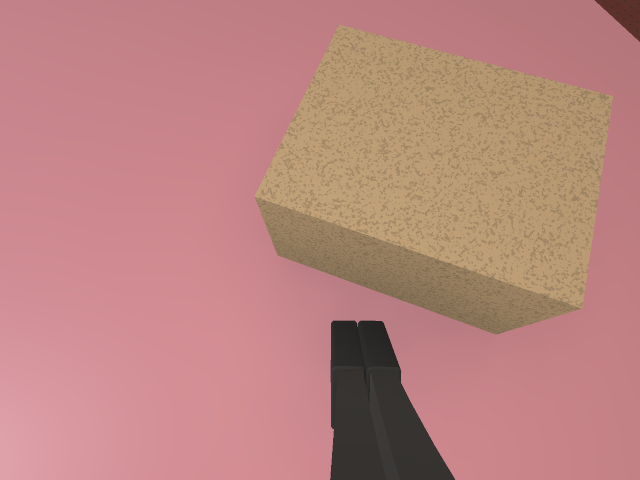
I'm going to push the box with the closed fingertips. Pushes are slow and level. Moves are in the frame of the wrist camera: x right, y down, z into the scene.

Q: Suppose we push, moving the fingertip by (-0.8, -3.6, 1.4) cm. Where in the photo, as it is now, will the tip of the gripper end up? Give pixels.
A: (334, 242)

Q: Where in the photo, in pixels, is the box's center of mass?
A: (421, 187)

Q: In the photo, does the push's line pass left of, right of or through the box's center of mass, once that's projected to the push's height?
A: Left of it

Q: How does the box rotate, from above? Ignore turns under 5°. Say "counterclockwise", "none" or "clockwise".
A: clockwise

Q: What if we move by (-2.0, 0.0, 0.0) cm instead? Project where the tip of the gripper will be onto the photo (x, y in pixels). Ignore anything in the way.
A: (299, 345)

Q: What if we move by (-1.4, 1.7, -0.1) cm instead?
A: (319, 394)

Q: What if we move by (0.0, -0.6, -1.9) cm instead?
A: (363, 341)
